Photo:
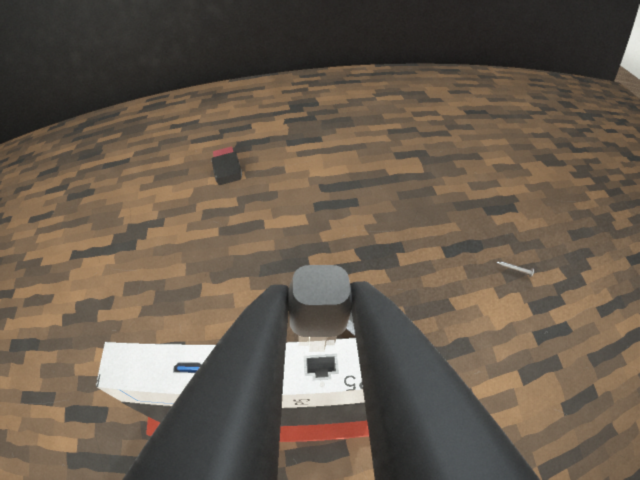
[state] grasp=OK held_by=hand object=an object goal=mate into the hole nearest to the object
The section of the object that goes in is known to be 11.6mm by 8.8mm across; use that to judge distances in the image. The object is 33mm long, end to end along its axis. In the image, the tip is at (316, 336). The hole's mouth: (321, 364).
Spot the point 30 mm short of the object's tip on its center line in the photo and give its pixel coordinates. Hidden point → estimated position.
(320, 289)

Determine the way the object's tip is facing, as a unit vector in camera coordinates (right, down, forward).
[-0.03, 0.63, 0.78]

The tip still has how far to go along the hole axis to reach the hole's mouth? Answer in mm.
36.4 mm

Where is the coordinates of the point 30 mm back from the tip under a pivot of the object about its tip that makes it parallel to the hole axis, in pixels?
(313, 288)

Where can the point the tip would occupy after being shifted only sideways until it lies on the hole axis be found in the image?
(319, 328)

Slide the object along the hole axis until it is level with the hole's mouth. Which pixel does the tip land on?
(318, 371)

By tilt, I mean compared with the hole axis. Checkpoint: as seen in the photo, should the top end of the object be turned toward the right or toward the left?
left

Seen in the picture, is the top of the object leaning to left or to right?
right

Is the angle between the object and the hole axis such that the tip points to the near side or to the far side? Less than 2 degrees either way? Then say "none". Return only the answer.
none

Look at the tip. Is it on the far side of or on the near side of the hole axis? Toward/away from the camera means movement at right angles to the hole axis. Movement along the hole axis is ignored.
Near side

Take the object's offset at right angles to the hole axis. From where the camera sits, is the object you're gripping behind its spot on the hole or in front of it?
In front
